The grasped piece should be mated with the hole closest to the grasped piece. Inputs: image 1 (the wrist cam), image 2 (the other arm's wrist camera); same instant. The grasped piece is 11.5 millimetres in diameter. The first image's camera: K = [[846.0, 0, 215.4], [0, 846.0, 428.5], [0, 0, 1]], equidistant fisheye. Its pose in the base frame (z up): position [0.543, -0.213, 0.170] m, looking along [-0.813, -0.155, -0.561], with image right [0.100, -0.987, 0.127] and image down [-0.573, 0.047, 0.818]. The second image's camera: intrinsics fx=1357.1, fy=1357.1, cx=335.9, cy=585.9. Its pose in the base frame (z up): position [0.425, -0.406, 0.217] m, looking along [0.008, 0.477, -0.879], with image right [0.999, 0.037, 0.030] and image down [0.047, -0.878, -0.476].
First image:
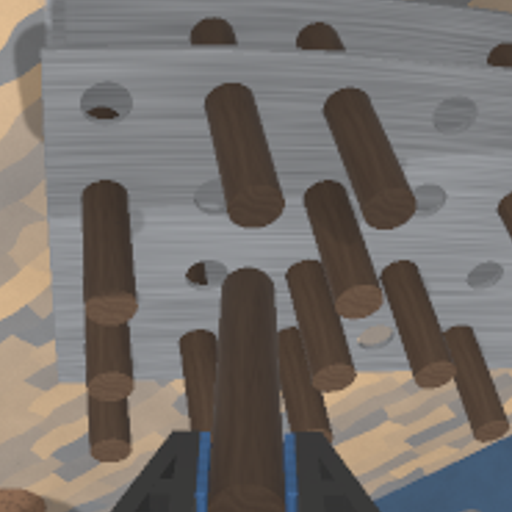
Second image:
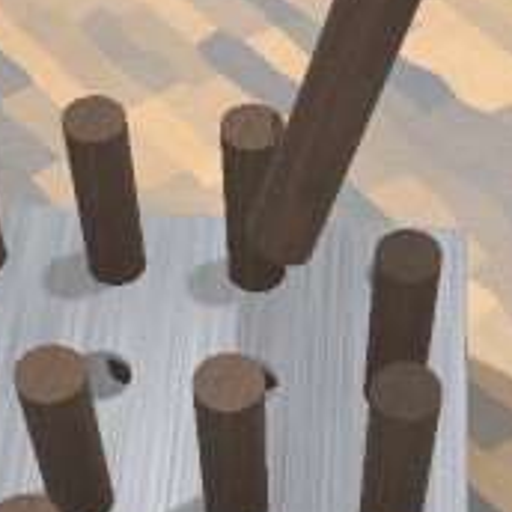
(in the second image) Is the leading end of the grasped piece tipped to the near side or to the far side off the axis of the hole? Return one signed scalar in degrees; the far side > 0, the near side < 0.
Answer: -10

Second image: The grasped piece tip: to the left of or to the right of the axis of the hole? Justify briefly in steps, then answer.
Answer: Leading end at (279, 242), hole at (247, 382)
Gap along the axis ≈ 39.8 mm
Pushed straight in, it lands at (280, 387)
Its miss has a component of 33.6 px right
Scale that way ≈ 5.23 px/mm
Offset = 33.6 / 5.23 = 6.4 mm
Answer: Right

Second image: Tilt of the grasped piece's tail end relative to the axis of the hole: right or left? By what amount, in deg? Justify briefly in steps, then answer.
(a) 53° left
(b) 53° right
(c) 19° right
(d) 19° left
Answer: Leading end at (279, 242)
30 mm back along its center line: (342, 86)
If it were straight, that would be at (278, 98)
The difference has a component of 65.5 px right
At about 6.76 px/mm, that's 65.5 / 6.76 = 9.7 mm
Its tail end leans asin(9.7 / 30) = 19° that way, so its leading end points left
Answer: c
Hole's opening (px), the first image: (217, 196)
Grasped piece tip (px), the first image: (248, 291)
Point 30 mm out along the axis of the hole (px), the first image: (234, 280)
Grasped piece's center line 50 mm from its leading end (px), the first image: (247, 431)
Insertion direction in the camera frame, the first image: [-0.13, -0.82, 0.56]
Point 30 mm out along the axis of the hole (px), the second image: (242, 276)
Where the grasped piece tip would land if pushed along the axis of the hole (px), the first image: (223, 176)

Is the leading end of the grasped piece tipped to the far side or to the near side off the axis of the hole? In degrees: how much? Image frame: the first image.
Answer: Far side, 20°

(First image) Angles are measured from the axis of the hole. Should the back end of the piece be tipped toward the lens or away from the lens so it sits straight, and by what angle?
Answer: Away from the lens, 20°
